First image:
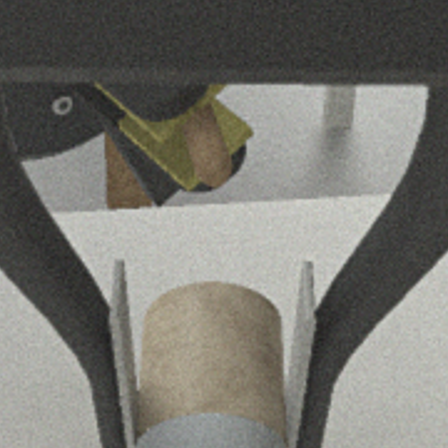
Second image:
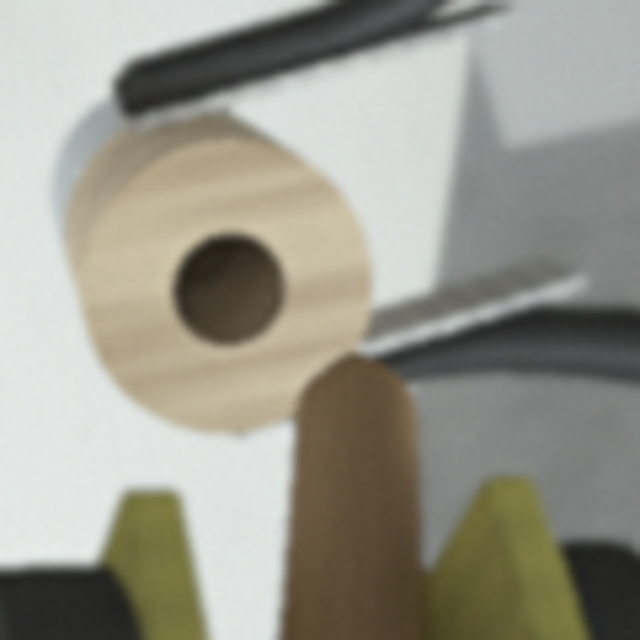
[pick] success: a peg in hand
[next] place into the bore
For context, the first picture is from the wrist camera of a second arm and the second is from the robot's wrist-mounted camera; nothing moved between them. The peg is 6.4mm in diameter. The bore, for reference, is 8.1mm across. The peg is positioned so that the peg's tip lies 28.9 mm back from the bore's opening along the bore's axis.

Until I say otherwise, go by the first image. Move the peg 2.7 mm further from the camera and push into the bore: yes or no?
No. Swing the peg's tail end 9° to the right and 15° nearer to the camera, pivoting on its tip. Then make that move, and push it straight in.
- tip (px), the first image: (217, 178)
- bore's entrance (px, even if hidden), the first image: (212, 327)
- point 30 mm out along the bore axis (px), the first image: (214, 185)
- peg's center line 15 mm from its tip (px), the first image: (203, 137)
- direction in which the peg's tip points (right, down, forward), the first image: [0.15, 0.65, -0.75]
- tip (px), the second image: (355, 381)
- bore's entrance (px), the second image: (229, 289)
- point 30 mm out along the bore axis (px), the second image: (312, 408)
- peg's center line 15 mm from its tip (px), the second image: (354, 537)
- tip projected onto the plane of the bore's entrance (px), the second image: (264, 272)
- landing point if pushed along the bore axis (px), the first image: (215, 315)
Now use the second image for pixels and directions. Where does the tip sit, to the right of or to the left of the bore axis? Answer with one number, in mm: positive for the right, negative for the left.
+2.5
